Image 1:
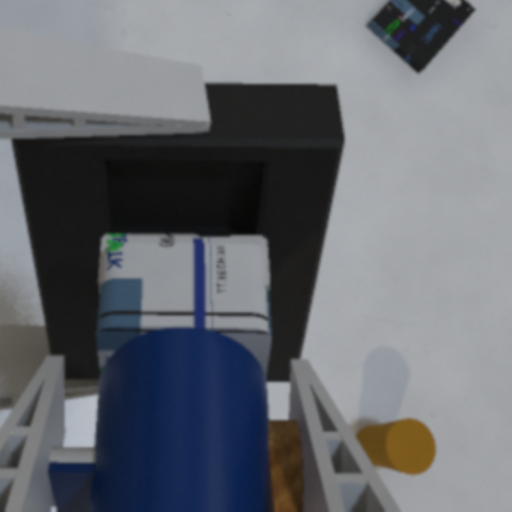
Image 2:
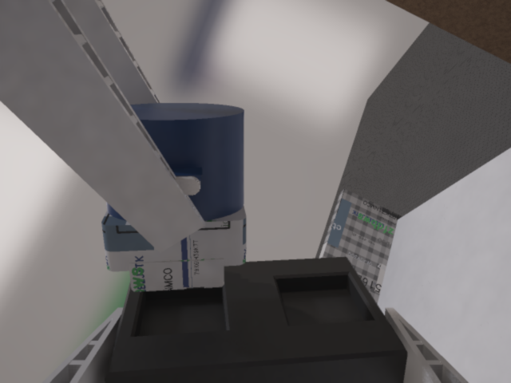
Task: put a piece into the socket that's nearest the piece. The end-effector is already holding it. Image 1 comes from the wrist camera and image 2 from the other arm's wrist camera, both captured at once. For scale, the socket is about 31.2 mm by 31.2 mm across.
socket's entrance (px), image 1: (183, 212)
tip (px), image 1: (183, 278)
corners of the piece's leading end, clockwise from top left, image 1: (106, 233), (262, 235), (252, 318), (113, 316)
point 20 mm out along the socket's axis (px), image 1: (183, 296)
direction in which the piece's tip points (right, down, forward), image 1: [0.02, -0.72, 0.69]
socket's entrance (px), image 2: (182, 304)
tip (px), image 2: (180, 267)
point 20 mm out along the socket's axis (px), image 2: (179, 257)
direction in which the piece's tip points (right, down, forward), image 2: [-0.01, 0.94, 0.35]
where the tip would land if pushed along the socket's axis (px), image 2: (182, 304)
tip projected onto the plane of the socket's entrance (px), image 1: (183, 212)
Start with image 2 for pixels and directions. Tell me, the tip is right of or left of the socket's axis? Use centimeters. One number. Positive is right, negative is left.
0.0
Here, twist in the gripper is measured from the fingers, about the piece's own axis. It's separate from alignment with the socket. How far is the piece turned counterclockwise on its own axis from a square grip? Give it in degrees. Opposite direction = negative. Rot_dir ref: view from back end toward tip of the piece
0
